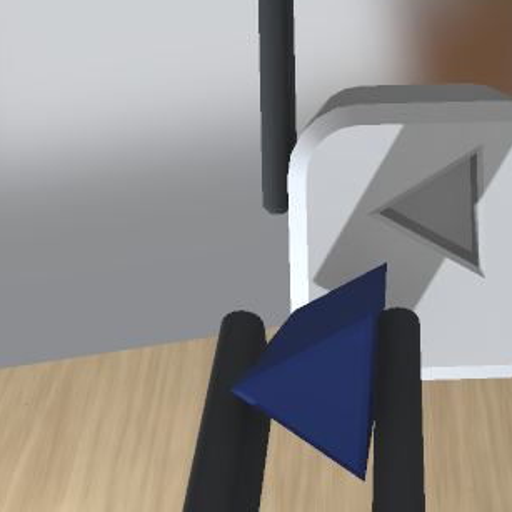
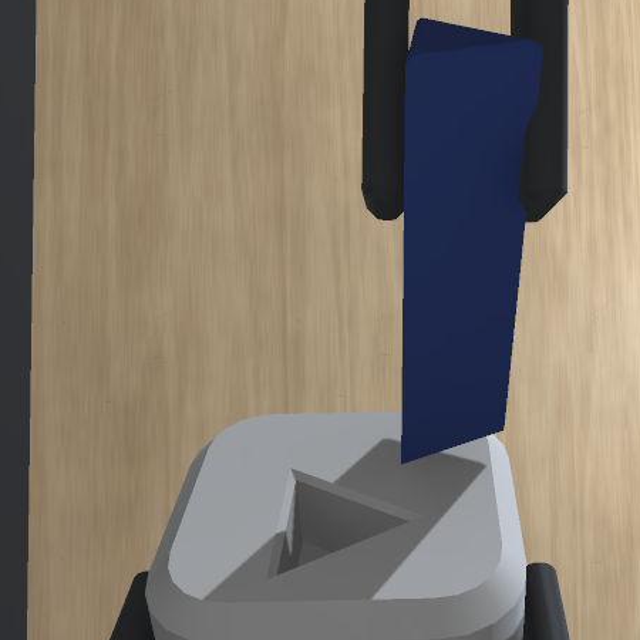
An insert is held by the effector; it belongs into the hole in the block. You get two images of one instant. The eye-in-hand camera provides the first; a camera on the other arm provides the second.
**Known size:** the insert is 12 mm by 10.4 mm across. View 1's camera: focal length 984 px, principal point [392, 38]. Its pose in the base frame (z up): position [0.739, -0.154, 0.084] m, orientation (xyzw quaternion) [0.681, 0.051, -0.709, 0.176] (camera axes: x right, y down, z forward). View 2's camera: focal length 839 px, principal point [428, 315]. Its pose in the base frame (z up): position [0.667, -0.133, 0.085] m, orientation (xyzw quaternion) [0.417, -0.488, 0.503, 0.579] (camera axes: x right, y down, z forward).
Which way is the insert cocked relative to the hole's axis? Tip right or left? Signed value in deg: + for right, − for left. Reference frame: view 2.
-2
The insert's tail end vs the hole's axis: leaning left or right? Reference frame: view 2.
Right
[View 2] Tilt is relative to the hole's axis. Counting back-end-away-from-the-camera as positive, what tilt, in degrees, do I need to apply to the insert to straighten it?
8 degrees
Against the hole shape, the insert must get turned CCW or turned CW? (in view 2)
CCW
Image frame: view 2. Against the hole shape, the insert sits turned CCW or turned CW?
CW
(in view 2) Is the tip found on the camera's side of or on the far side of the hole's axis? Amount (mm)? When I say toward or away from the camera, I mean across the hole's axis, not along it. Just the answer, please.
Far side, 10 mm
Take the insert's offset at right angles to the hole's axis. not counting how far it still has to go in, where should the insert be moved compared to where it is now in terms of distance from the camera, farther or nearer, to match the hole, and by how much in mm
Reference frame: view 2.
nearer, 10 mm
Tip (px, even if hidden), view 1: [354, 312]
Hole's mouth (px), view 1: [445, 212]
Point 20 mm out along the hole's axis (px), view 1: [460, 249]
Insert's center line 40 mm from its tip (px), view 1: [323, 392]
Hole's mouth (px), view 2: [327, 517]
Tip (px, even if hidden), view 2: [438, 430]
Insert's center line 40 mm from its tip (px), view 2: [454, 51]
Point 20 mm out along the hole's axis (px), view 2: [311, 333]
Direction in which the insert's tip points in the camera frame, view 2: [-0.03, 0.83, 0.56]
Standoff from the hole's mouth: 2 mm
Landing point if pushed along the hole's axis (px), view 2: [438, 448]
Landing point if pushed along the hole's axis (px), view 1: [354, 307]
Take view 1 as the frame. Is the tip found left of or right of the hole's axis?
Left
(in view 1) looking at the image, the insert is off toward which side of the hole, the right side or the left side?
the left side
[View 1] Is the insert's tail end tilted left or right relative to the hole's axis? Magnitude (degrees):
Left, 2°
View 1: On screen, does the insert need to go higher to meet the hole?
Yes
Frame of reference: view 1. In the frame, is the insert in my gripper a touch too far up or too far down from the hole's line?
down
